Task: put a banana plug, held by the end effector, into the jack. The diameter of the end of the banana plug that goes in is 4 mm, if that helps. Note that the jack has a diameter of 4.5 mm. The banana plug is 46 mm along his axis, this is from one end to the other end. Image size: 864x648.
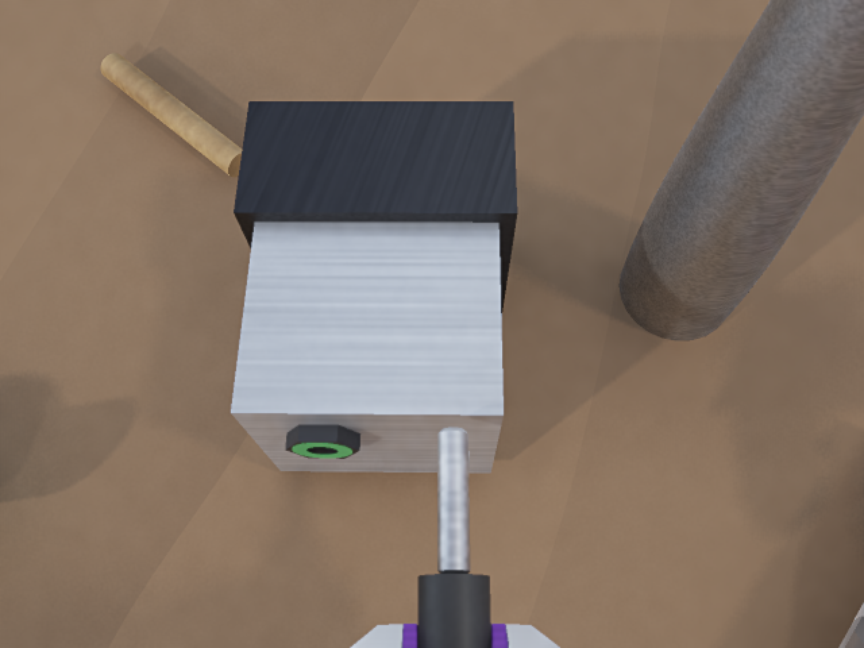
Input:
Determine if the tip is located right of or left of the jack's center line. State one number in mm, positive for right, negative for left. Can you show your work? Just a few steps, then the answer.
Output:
Tip at (453, 429), jack at (322, 450)
Gap along the axis ≈ 0.2 mm
Pushed straight in, it lands at (453, 428)
Its miss has a component of 129.2 px right
Scale that way ≈ 7.33 px/mm
Offset = 129.2 / 7.33 = 17.6 mm
So: 17.6

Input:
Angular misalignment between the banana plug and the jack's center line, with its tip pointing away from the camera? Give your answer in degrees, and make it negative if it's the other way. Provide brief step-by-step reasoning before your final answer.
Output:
If it were straight, the banana plug would be seen about 74° from end-on
It's seen about 76° from end-on
Its tail end leans 76 - 74 = 2° away from the camera, so its tip points towards the camera
So: -2

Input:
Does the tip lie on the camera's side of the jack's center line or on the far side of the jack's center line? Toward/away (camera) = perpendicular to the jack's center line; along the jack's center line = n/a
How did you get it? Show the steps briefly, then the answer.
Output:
Tip at (453, 429), jack at (322, 450)
Gap along the axis ≈ 0.2 mm
Pushed straight in, it lands at (453, 428)
Its miss has a component of 26.2 px towards the camera
Scale that way ≈ 1.94 px/mm
Offset = 26.2 / 1.94 = 13.5 mm
So: camera's side
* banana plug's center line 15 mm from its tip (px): (453, 550)
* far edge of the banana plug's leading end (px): (452, 432)
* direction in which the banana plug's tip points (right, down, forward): [0.00, -0.93, 0.37]
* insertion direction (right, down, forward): [0.01, -0.91, 0.41]
